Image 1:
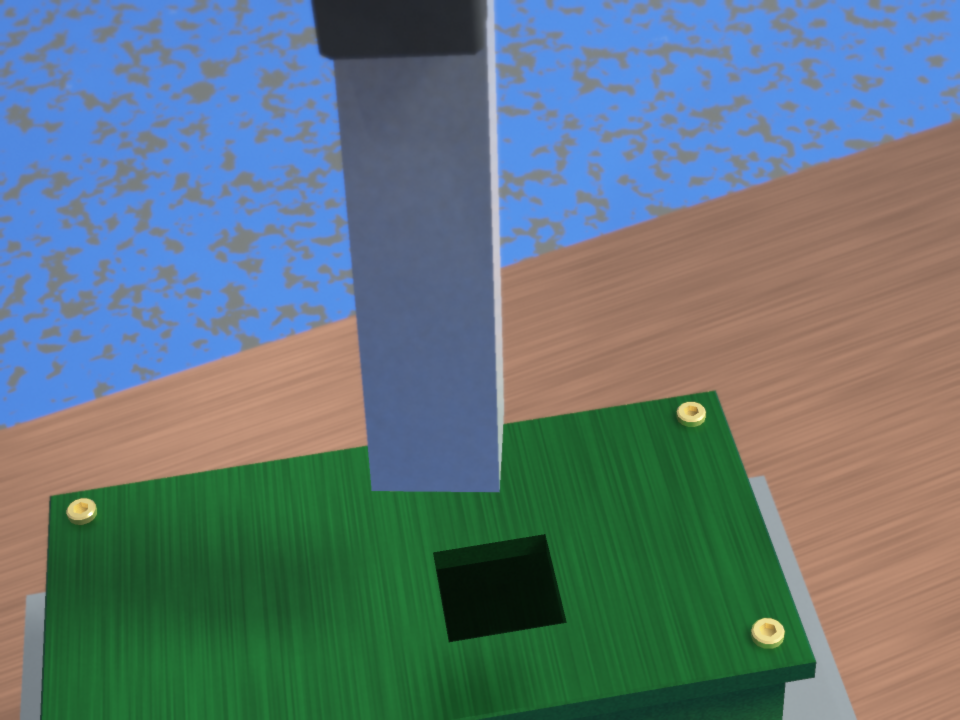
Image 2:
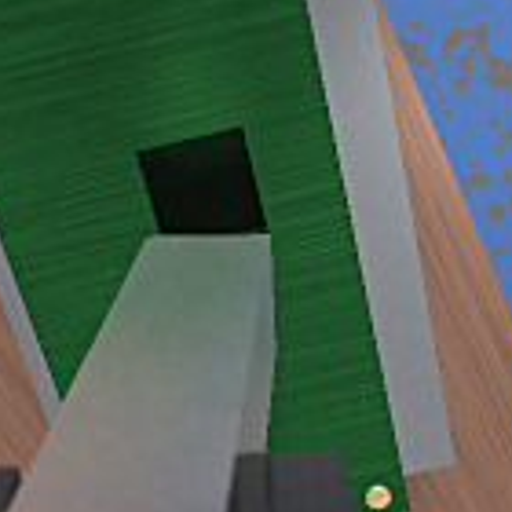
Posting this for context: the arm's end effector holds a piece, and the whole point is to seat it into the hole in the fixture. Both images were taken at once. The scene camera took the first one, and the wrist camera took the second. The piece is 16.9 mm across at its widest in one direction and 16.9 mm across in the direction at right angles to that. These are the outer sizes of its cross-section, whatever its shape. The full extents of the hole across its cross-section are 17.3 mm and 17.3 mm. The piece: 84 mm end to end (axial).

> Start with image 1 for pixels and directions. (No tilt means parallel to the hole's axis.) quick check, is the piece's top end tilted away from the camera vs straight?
yes
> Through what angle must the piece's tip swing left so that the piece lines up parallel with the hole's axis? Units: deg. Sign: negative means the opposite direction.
-2.8
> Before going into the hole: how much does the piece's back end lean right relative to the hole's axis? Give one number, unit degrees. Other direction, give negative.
2.8
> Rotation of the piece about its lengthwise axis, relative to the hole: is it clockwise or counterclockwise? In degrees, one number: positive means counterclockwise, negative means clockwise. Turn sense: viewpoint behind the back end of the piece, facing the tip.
-11.1
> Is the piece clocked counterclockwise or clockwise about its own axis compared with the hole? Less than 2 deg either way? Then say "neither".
Clockwise
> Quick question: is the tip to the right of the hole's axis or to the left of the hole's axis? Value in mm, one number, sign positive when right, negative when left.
-6.2
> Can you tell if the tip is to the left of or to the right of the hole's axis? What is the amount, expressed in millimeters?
Left, 6.2 mm
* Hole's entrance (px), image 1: [498, 586]
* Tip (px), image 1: [439, 451]
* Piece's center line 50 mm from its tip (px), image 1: [421, 131]
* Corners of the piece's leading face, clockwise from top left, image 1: [383, 410], [504, 411], [499, 494], [371, 492]
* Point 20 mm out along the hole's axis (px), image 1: [489, 495]
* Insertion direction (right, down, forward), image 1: [0.07, 0.73, 0.68]
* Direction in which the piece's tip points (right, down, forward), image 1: [0.03, 0.79, 0.62]
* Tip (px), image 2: [213, 295]
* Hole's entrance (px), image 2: [203, 193]
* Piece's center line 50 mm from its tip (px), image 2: [171, 446]
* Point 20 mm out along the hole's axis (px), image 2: [203, 231]
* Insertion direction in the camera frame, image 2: [-0.09, -0.53, 0.84]
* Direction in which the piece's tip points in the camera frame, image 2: [0.00, -0.50, 0.86]
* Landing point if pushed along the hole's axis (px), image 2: [212, 231]
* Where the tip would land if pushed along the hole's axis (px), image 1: [457, 592]
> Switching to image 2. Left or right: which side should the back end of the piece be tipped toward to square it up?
Right
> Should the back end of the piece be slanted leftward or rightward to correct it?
It should be slanted rightward.
